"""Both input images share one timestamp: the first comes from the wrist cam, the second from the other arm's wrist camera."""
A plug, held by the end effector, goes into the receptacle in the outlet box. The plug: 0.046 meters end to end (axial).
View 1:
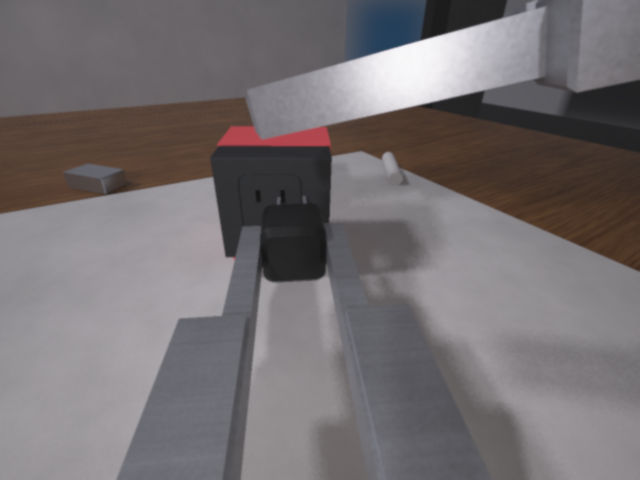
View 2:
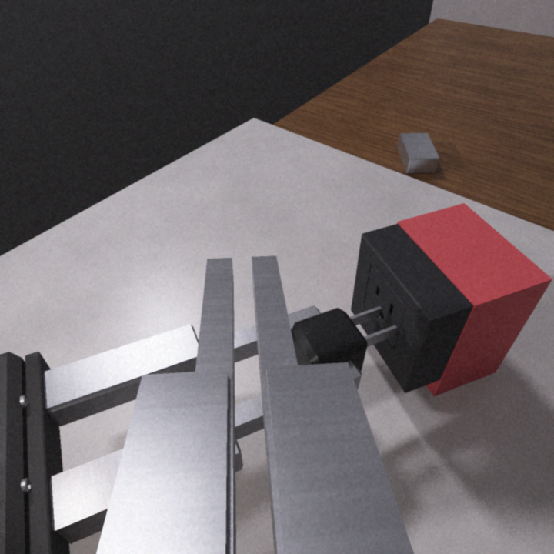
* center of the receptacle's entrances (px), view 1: [271, 205]
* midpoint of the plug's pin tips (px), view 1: [292, 211]
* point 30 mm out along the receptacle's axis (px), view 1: [265, 234]
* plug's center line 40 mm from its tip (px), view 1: [294, 251]
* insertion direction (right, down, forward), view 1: [-0.04, -0.52, 0.85]
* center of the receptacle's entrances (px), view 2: [382, 307]
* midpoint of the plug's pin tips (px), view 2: [385, 327]
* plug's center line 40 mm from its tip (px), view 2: [311, 355]
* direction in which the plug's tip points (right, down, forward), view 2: [0.92, -0.28, 0.28]
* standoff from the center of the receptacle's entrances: 4 mm
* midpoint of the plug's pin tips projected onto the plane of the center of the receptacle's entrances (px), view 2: [393, 324]
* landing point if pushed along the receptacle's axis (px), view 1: [292, 207]

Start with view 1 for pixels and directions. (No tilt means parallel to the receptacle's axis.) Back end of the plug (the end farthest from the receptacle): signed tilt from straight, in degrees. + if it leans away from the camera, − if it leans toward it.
-2°

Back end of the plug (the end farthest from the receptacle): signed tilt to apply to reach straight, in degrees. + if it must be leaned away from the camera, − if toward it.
2°
